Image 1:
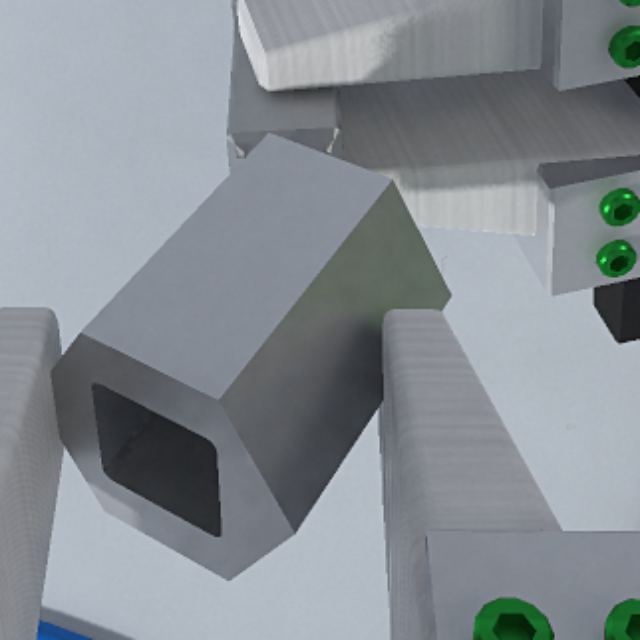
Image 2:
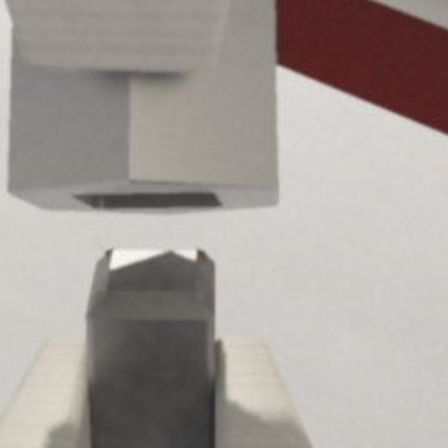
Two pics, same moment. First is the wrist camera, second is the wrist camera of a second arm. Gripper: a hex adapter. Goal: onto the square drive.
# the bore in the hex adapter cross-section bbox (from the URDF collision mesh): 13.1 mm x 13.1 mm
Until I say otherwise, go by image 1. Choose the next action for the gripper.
Tilt the hex adapter's tail end 30.7° right and 2.2° toward the camera, pivoting on its leading end. Roll it 4.0° counterclockwise, as seen from its tail end. Move the hex adapter 5 mm left. Then guide it straight on.
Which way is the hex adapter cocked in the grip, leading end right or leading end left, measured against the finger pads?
Right
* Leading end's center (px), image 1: (330, 243)
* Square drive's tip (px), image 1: (287, 187)
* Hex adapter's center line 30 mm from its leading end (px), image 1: (162, 452)
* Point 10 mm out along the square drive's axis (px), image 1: (286, 248)
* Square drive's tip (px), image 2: (152, 270)
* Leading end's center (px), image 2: (150, 201)
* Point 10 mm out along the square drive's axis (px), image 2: (150, 179)
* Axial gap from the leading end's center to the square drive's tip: 10 mm
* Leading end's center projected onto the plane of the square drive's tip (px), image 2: (152, 292)
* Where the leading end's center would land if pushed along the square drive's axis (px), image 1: (327, 183)
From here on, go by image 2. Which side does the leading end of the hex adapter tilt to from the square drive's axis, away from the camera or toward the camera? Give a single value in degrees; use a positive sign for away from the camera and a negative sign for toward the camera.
-30.8
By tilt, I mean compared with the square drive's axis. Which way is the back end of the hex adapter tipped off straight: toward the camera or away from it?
The back end is tipped away from the camera.
